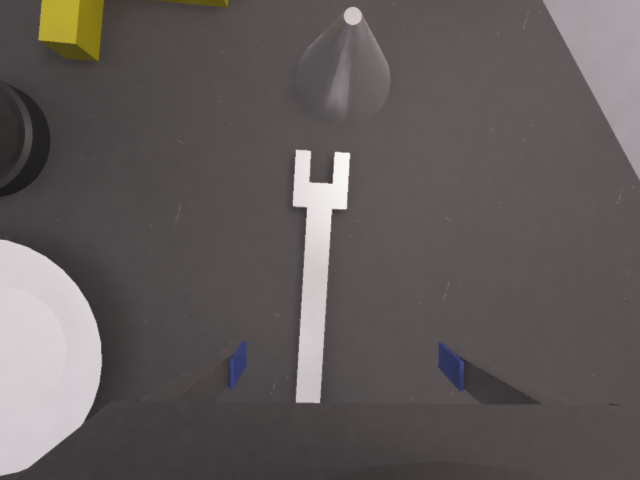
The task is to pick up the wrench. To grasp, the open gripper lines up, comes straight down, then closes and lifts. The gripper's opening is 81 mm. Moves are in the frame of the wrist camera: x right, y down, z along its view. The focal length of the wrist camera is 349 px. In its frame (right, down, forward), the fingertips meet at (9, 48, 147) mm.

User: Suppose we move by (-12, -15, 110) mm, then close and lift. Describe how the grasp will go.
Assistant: The fingers miss it, and close on air.
